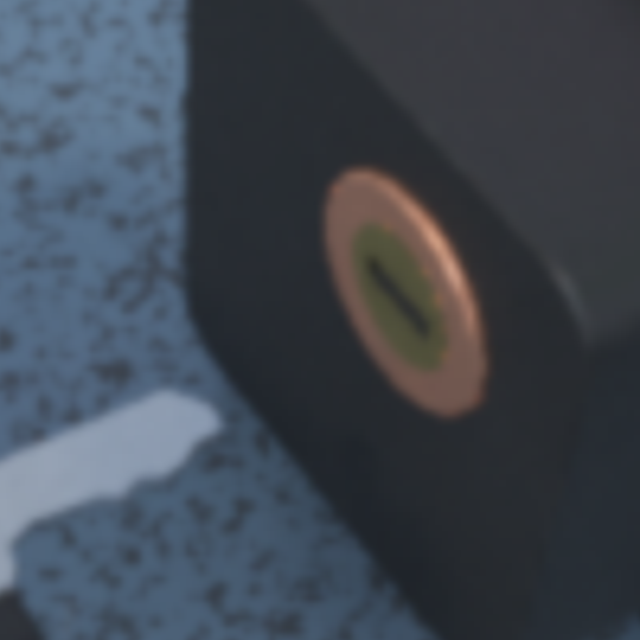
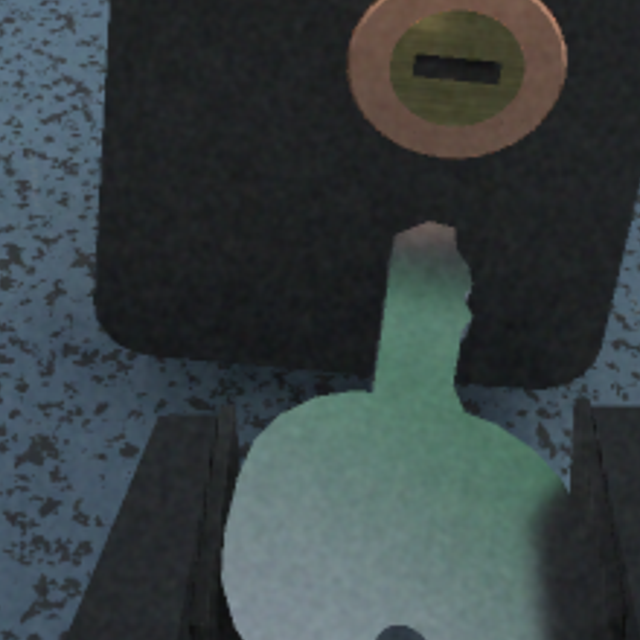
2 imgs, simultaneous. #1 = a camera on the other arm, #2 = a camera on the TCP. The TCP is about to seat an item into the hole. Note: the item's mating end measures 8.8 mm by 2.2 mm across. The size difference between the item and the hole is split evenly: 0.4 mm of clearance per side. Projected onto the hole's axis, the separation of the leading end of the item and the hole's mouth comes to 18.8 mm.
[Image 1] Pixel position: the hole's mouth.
(399, 297)

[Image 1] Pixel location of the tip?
(215, 421)

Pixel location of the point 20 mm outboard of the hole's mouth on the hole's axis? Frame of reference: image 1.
(215, 394)

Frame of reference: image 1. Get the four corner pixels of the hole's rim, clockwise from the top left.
(370, 252), (431, 323), (428, 343), (367, 273)

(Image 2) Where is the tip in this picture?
(439, 233)

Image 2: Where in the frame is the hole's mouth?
(457, 69)

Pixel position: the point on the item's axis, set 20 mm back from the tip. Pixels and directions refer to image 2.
(424, 391)

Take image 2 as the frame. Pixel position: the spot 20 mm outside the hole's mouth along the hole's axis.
(467, 184)

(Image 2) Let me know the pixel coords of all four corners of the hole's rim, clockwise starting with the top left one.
(415, 53), (502, 62), (498, 85), (411, 76)

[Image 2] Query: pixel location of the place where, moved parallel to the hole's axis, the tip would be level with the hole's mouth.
(433, 121)

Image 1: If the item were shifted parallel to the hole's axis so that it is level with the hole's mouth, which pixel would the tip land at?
(382, 333)

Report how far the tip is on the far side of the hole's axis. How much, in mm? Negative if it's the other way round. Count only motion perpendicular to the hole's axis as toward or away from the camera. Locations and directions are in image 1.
+6.9

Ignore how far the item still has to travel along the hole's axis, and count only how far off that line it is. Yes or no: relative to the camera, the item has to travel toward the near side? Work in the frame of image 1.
Yes

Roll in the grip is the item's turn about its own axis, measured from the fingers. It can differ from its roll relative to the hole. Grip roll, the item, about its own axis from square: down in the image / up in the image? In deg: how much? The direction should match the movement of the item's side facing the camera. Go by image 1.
13 degrees down

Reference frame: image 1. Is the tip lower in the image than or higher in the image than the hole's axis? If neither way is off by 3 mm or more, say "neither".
neither

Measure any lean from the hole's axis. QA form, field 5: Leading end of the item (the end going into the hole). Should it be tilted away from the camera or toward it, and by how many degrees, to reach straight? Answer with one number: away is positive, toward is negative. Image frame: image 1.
4°

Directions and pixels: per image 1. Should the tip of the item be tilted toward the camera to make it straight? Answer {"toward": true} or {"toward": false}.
{"toward": false}

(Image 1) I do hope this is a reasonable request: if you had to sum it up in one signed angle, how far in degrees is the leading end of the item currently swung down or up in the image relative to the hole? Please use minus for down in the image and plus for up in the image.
-4°

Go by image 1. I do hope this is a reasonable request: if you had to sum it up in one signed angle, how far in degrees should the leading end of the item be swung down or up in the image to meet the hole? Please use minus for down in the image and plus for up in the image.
+4°

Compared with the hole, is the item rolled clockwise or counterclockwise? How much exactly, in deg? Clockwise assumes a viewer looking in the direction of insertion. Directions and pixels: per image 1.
5 degrees clockwise

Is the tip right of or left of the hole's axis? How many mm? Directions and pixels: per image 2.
3.0 mm left

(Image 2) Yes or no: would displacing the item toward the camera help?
Yes
